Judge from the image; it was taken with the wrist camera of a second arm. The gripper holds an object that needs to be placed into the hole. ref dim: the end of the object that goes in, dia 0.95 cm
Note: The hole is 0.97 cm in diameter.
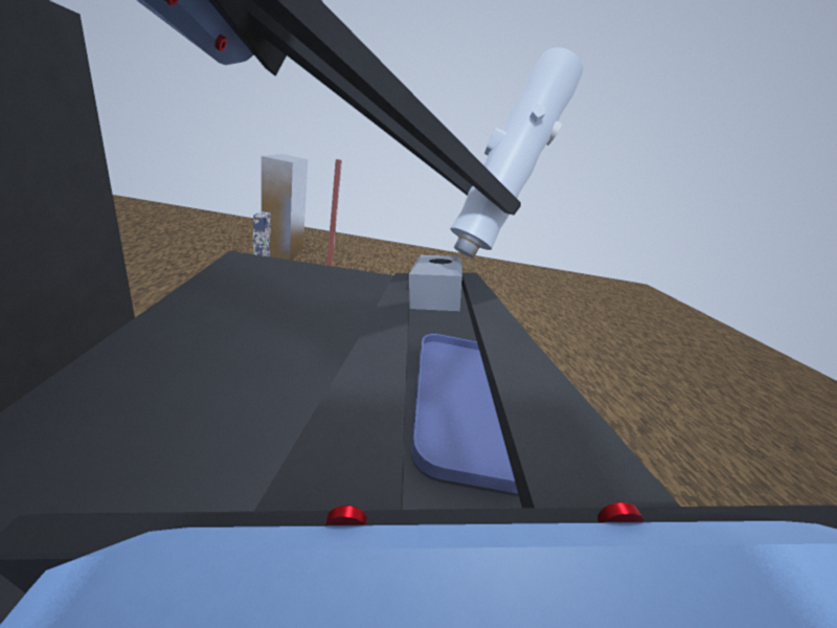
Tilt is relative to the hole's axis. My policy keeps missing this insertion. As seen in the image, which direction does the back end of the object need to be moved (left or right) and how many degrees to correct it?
Left, 25 degrees

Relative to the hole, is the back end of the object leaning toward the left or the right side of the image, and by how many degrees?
Toward the right side, 25 degrees

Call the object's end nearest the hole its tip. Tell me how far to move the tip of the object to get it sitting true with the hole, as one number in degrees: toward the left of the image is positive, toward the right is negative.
-25°

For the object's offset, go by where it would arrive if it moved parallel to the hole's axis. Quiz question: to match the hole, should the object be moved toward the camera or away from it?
Away from it

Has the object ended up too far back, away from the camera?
No

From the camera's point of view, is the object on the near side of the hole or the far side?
The near side.

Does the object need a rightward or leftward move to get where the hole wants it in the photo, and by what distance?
Leftward, 9.3 mm

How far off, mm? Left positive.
-9.3 mm

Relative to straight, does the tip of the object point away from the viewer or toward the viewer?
toward
